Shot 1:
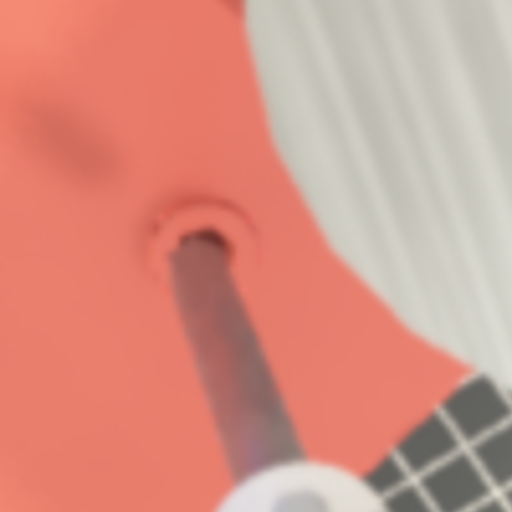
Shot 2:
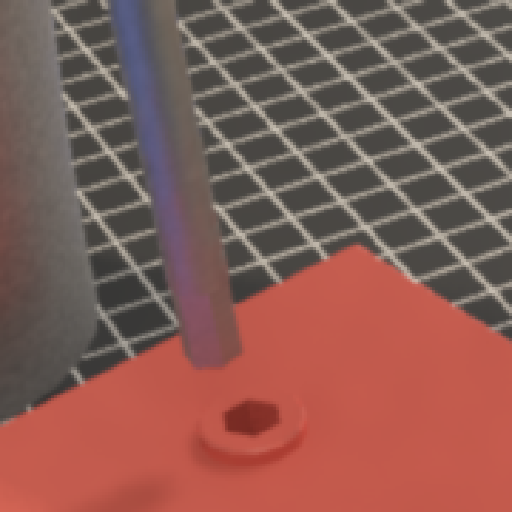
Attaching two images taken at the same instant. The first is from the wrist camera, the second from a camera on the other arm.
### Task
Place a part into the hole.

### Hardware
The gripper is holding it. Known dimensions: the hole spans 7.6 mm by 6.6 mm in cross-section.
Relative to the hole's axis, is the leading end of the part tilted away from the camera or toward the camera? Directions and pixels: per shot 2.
toward
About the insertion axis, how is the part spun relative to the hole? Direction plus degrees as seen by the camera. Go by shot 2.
CCW 15.4°
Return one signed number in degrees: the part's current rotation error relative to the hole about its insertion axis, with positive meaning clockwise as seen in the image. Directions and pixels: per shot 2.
-15.4
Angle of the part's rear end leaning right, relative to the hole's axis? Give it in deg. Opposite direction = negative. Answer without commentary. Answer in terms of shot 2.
-1.7
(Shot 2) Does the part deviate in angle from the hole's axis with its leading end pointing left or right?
right
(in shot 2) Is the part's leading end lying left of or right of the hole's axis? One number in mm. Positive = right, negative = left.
-3.1
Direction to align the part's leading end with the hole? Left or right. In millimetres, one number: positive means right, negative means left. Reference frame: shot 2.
+3.1
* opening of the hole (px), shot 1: (204, 255)
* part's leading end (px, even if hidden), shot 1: (195, 265)
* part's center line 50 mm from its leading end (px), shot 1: (256, 432)
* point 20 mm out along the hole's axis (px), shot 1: (213, 321)
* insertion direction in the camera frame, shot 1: [-0.02, -0.56, 0.83]
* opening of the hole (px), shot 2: (251, 417)
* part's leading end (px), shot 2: (214, 356)
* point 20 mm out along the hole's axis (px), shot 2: (228, 277)
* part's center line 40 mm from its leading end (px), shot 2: (146, 30)
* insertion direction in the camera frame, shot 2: [0.07, 0.72, 0.69]
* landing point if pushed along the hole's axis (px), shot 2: (226, 425)
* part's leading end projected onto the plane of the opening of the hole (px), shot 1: (191, 233)
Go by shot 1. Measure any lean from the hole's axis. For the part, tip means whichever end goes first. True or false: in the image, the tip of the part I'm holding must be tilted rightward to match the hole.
True
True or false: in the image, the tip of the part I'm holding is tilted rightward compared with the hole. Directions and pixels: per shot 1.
False
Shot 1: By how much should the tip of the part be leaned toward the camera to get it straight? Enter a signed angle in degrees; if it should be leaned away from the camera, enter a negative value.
2.5°
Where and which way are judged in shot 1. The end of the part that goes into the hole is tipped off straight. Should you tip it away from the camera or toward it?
toward
